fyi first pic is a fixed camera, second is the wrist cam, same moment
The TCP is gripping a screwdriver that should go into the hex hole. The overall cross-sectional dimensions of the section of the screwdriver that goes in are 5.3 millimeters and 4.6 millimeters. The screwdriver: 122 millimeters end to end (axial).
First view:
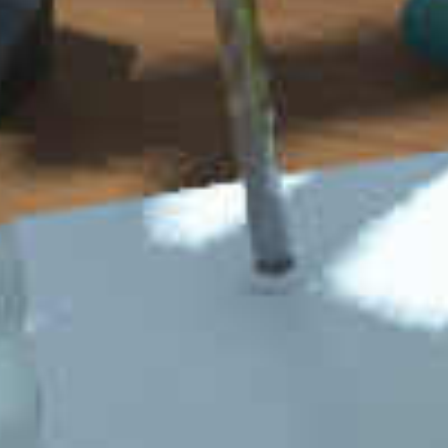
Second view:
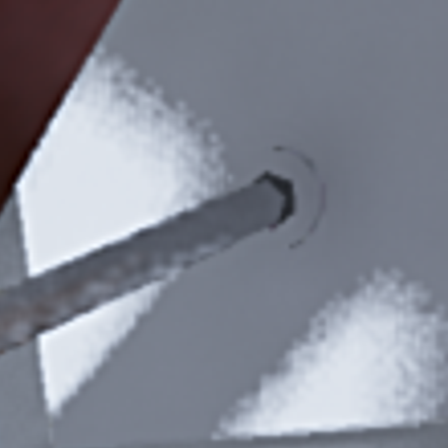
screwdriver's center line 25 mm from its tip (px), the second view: (146, 256)
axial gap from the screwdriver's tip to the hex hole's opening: 2 mm
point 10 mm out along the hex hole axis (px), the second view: (226, 213)
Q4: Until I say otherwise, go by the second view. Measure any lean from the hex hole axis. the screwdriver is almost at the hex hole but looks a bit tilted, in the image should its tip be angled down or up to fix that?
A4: its tip should be angled down.
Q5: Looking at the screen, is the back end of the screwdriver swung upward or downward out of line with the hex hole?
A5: downward
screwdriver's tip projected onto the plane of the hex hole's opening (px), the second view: (269, 201)
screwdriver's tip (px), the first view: (272, 252)
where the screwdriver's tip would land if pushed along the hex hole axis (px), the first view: (274, 264)
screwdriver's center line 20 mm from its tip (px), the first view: (252, 119)
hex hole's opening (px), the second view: (269, 200)
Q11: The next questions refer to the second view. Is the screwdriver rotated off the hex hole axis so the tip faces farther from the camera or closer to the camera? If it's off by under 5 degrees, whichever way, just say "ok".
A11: ok
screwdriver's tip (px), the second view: (261, 204)
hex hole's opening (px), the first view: (274, 264)
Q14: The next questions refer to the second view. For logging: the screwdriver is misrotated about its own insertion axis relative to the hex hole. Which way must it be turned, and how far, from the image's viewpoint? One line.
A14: counterclockwise 21.4 degrees
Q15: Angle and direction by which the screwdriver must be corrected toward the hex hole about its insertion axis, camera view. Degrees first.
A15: 21.4° counterclockwise
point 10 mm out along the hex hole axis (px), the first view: (264, 201)
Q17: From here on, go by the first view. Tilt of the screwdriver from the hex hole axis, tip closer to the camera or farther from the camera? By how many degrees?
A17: 4.1 degrees closer
